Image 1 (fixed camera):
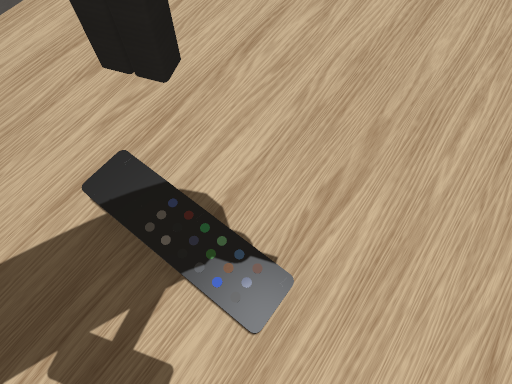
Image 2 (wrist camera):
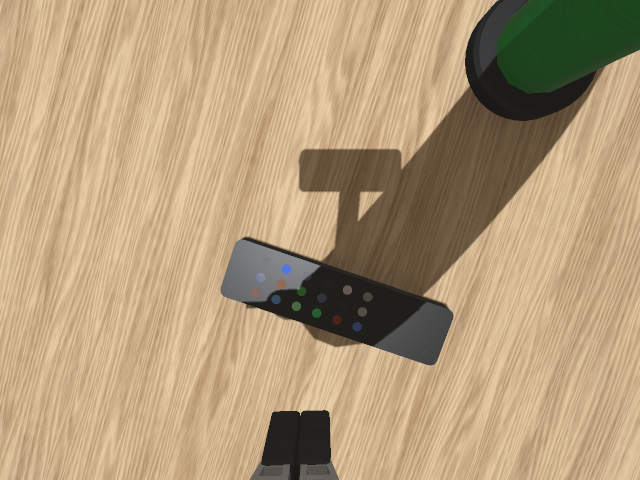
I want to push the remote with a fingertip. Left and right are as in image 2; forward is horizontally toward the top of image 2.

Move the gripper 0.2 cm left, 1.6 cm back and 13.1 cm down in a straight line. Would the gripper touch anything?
No.
